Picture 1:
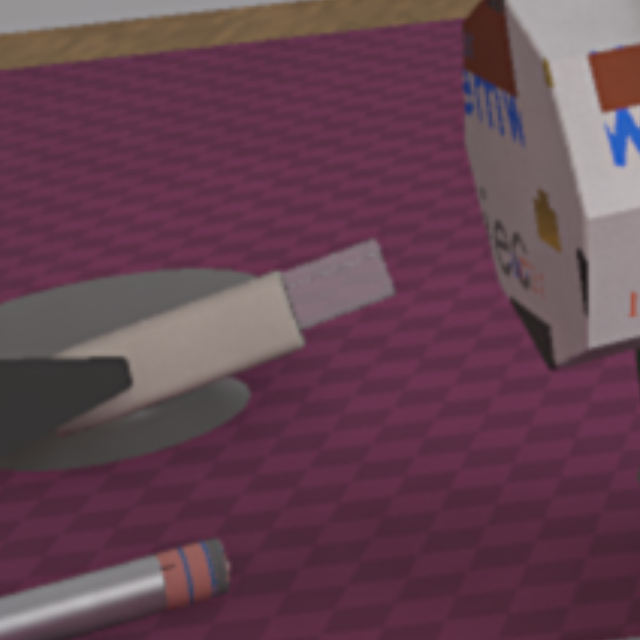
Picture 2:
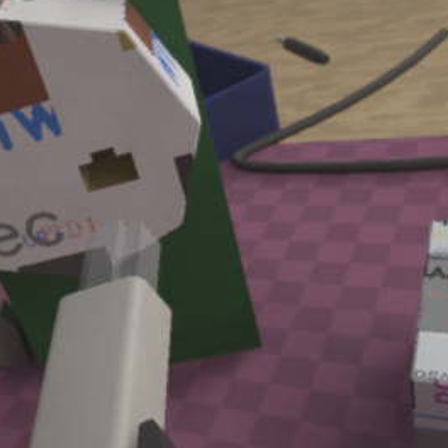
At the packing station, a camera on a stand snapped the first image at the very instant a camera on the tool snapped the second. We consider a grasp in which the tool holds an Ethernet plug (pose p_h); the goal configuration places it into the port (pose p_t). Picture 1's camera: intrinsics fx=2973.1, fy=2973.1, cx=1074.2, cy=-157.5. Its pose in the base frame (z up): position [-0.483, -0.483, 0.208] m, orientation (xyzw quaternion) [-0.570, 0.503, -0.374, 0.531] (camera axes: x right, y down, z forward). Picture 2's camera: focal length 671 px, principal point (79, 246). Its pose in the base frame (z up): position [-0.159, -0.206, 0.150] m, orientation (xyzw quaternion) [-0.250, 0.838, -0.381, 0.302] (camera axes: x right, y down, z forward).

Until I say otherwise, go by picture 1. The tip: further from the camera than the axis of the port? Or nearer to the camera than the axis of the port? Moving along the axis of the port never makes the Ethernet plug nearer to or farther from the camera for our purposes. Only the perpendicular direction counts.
nearer
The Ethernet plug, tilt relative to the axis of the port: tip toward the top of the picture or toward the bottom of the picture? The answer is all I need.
up
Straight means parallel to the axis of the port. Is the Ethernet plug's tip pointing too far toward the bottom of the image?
No
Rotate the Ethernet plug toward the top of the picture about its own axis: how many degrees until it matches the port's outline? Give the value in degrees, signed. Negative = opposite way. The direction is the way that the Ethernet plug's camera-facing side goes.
-14
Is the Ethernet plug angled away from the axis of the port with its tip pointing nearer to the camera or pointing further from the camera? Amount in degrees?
nearer, 12 degrees
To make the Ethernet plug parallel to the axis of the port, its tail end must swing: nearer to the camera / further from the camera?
nearer
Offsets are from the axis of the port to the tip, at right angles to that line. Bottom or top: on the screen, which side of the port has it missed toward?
bottom
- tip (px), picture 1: (387, 272)
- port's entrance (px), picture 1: (547, 225)
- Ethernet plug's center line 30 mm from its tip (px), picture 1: (194, 344)
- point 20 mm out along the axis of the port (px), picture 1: (423, 253)
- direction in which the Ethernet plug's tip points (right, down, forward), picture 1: [0.91, -0.32, 0.26]
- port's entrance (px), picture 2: (108, 172)
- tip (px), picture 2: (124, 240)
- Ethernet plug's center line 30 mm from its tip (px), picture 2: (104, 382)
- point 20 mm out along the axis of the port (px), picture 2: (107, 222)
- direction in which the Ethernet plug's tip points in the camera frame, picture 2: [0.14, -0.73, 0.67]
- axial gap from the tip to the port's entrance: 26.5 mm
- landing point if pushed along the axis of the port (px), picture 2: (123, 171)
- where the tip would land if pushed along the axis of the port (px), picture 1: (553, 233)
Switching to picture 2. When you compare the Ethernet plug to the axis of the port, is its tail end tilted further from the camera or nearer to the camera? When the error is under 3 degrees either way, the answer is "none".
further
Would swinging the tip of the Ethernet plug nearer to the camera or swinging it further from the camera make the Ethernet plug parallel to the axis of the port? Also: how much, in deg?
further, 13 degrees
